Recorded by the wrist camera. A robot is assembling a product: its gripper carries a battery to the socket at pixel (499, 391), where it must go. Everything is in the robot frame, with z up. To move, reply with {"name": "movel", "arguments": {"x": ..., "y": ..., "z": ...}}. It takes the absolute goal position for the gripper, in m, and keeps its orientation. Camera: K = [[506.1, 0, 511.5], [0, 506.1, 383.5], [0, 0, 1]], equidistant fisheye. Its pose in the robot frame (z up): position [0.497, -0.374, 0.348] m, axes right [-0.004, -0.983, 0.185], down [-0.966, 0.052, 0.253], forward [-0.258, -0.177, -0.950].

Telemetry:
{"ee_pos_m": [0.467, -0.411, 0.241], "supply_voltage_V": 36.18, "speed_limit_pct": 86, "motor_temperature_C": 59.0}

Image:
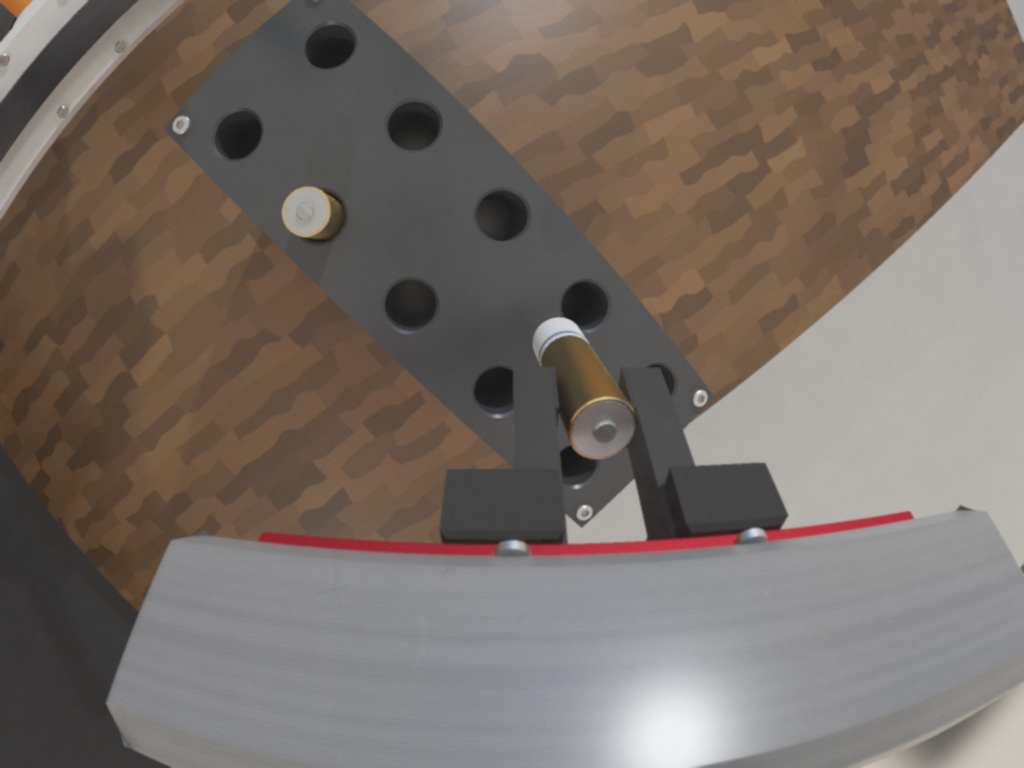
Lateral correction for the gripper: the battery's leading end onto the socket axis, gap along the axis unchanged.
{"name": "movel", "arguments": {"x": 0.445, "y": -0.398, "z": 0.241}}
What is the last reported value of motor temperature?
59.0 C
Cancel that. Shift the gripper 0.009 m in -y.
{"name": "movel", "arguments": {"x": 0.467, "y": -0.420, "z": 0.241}}
